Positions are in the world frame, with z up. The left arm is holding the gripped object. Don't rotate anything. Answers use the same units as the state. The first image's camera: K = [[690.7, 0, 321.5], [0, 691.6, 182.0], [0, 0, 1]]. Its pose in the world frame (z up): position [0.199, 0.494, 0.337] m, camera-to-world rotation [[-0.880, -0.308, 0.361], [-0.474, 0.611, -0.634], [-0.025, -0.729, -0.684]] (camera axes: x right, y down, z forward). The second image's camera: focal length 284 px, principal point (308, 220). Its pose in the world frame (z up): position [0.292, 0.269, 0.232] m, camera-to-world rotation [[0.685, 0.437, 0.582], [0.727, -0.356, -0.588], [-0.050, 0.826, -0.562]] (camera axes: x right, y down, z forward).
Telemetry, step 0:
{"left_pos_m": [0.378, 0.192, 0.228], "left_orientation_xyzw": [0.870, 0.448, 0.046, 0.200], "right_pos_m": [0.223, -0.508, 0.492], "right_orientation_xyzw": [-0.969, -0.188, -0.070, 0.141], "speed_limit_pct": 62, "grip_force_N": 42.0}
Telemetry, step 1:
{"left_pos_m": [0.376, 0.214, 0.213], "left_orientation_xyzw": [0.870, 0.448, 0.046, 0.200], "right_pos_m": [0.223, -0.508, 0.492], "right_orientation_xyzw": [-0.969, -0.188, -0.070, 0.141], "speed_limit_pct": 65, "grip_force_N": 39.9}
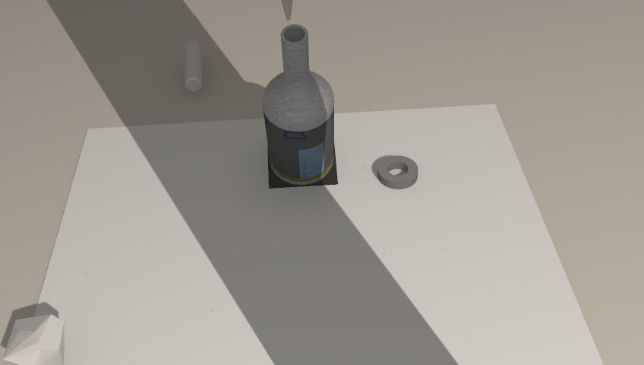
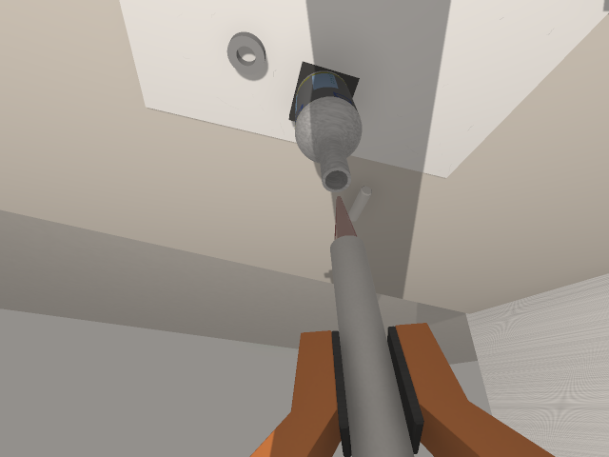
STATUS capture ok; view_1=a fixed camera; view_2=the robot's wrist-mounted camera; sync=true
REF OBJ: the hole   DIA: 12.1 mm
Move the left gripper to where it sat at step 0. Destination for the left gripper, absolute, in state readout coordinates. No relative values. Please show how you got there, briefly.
Now at [0.376, 0.214, 0.213]
Move by [0.002, -0.022, 0.015]
x: 0.376 + 0.002 = 0.378
y: 0.214 - 0.022 = 0.192
z: 0.213 + 0.015 = 0.228
=> [0.378, 0.192, 0.228]
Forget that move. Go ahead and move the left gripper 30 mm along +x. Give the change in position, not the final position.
[0.030, 0.000, 0.000]
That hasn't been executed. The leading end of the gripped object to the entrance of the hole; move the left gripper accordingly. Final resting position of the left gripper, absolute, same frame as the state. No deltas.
[0.371, 0.216, 0.206]
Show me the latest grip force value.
39.9 N
